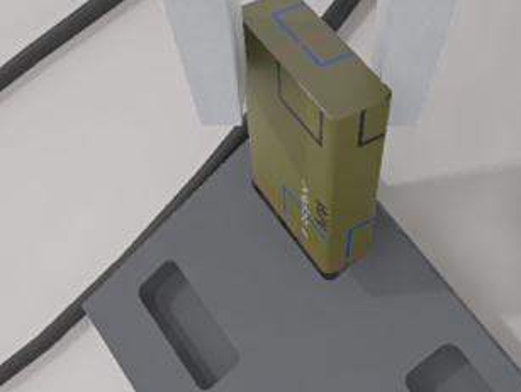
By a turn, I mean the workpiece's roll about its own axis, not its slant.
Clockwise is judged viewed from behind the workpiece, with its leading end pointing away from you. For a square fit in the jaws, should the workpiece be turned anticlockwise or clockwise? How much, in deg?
32 degrees clockwise
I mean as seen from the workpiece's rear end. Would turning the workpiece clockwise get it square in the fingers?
yes
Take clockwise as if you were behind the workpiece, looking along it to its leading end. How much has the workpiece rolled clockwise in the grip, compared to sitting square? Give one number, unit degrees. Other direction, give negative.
-32
